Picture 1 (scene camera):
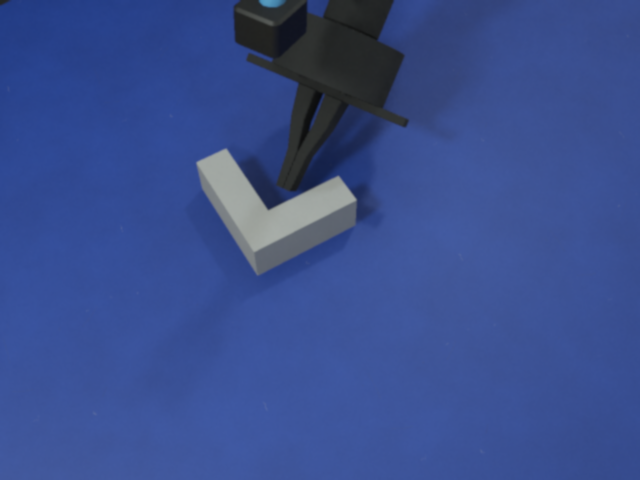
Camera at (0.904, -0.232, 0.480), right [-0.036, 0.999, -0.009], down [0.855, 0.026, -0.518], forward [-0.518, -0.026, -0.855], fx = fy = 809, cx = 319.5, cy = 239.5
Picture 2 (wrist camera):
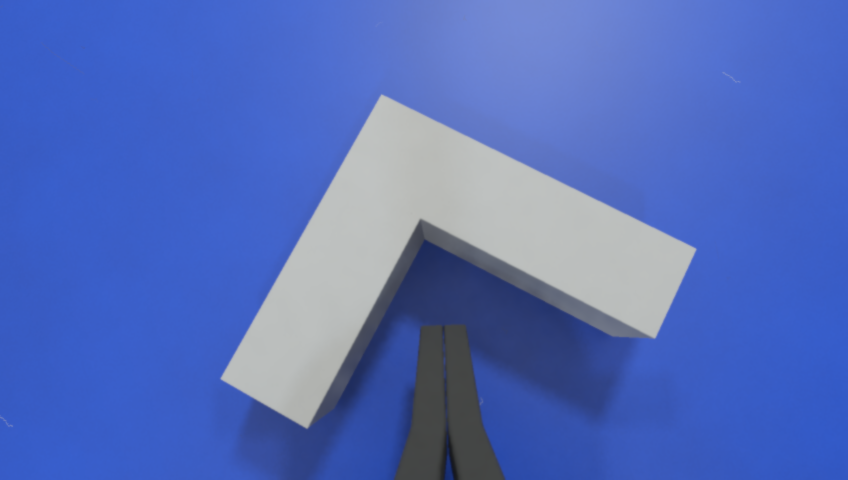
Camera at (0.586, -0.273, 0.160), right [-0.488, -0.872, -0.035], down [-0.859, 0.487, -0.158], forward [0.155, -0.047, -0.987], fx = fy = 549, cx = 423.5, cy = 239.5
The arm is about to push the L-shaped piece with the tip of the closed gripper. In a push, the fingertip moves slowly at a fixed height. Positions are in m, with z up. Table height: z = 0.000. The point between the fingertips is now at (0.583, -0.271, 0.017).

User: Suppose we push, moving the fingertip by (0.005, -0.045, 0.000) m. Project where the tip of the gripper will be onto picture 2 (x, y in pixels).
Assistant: (584, 239)

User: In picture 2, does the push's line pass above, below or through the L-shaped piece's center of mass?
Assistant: Below it

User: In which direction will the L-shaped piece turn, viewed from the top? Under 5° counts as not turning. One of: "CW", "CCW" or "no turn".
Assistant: CCW
